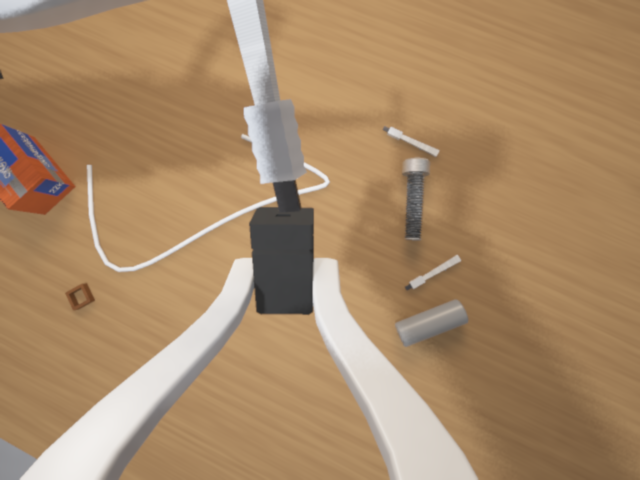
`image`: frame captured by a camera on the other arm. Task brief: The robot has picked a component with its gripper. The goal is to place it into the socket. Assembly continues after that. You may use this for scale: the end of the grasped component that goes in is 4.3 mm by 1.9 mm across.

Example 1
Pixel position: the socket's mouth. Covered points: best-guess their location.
[283, 215]
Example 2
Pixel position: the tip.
[291, 210]
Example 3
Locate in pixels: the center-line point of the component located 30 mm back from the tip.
[250, 25]
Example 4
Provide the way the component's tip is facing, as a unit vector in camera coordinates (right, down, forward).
[0.18, 0.92, 0.36]
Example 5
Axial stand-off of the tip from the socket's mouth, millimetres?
11.6 mm
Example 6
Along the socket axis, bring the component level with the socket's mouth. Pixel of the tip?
[292, 266]
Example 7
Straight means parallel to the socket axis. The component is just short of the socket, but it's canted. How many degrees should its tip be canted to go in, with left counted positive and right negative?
+10°
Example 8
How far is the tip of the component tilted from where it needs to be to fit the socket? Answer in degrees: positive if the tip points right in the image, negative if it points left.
+10°
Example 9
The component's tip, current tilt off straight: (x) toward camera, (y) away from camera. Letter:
x
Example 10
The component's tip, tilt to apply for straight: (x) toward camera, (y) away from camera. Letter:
y
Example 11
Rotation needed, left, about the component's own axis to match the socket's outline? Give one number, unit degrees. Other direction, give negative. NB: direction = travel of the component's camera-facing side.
-20
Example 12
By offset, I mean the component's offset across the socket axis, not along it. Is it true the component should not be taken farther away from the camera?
No
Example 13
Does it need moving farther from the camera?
Yes.
